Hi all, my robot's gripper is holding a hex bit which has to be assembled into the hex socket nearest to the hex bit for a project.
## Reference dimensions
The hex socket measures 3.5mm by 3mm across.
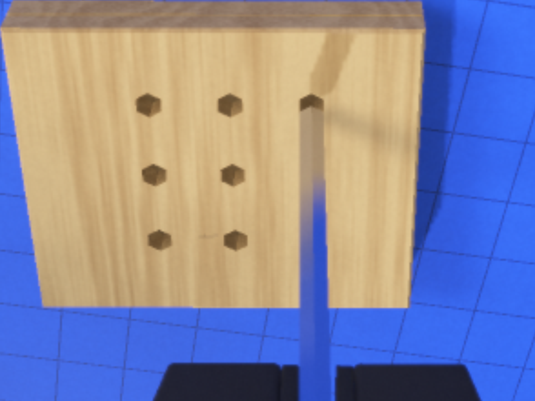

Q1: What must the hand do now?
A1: It's lined up and straight, so slide it straight in.
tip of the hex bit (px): [311, 116]
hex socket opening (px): [311, 105]
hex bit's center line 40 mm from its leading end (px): [314, 357]
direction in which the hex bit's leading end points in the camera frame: [-0.01, -0.54, 0.84]
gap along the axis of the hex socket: 1.8 mm
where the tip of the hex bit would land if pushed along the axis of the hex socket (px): [311, 108]
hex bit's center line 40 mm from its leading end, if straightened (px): [308, 353]
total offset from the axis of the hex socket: 0.4 mm
